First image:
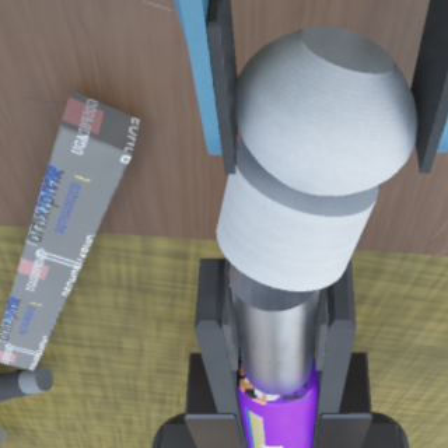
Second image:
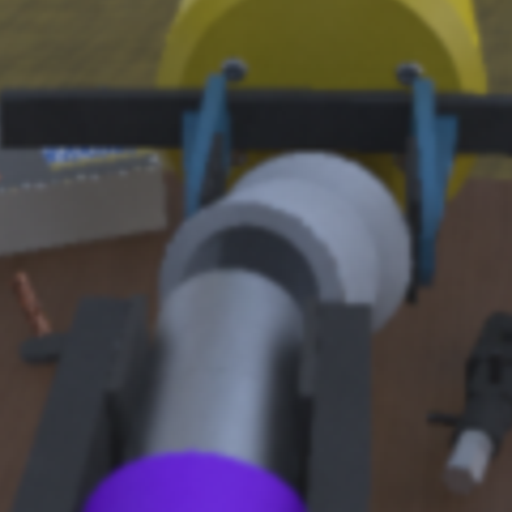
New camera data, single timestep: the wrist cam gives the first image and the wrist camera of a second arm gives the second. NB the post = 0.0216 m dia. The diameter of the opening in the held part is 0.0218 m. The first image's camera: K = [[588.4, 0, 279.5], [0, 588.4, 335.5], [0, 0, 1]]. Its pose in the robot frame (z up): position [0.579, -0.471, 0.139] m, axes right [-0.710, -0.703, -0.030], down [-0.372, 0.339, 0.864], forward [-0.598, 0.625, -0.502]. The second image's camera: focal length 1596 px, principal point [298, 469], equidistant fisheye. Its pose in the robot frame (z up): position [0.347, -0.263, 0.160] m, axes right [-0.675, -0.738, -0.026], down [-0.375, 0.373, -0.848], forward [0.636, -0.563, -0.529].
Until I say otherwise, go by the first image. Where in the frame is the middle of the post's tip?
[274, 272]
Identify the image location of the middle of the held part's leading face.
[282, 244]
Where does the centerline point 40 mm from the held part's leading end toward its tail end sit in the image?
[342, 63]
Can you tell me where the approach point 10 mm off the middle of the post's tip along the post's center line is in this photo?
[274, 246]
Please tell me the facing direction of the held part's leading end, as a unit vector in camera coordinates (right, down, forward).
[-0.25, 0.65, 0.72]
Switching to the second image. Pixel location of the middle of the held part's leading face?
[249, 297]
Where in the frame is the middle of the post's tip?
[231, 338]
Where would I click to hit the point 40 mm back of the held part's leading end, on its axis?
[326, 243]
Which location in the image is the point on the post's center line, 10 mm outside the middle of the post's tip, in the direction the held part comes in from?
[236, 304]
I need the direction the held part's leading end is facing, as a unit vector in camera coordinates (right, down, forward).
[-0.30, 0.33, -0.90]
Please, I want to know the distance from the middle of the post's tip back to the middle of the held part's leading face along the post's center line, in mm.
11.5 mm
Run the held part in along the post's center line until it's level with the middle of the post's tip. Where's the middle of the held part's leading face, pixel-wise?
[244, 335]
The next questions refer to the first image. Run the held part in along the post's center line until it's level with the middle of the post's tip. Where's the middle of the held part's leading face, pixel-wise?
[282, 274]
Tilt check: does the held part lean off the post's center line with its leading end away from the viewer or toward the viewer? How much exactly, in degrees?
Toward, 14°
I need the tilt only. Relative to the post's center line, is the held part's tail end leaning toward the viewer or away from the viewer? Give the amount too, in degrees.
Away, 14°
